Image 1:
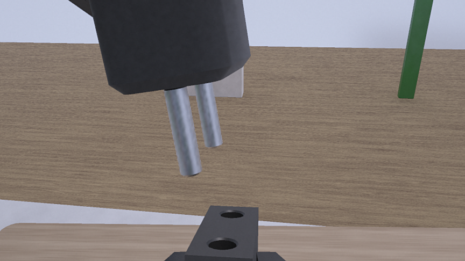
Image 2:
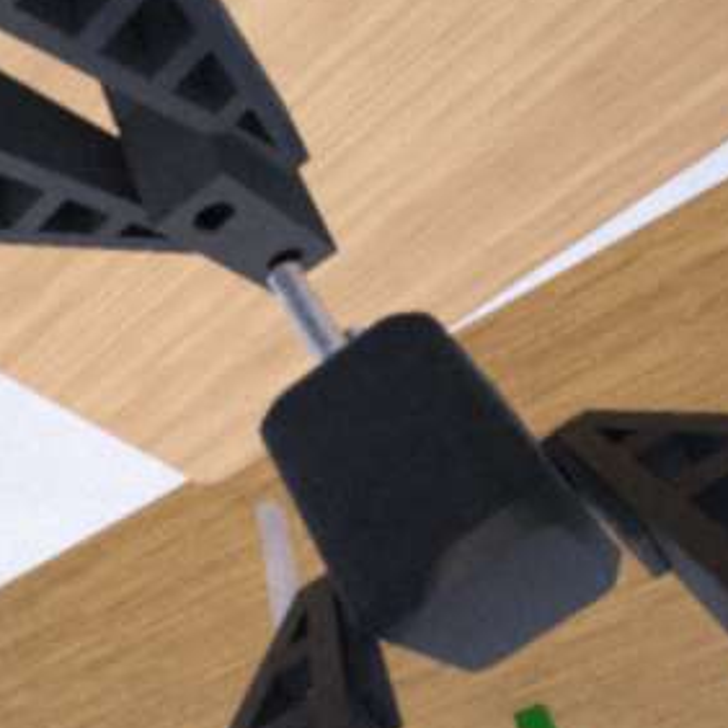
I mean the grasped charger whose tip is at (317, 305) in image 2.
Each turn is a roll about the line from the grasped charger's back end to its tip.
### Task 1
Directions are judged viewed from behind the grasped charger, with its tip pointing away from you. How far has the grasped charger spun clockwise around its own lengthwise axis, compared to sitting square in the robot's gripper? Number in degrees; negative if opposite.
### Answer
-6.1
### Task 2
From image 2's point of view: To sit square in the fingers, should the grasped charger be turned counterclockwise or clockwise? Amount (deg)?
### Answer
Clockwise, 6.1 degrees
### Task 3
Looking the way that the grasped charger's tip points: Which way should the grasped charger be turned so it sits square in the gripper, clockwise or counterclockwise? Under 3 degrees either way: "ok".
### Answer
Clockwise
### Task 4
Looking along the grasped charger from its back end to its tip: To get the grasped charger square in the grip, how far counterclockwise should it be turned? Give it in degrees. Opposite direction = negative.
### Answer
-6.1
